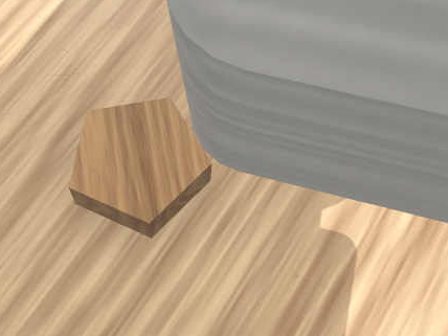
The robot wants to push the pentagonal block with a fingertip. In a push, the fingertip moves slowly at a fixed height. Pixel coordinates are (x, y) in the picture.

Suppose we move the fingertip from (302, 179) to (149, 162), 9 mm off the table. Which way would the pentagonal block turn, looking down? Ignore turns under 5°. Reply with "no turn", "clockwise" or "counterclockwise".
no turn
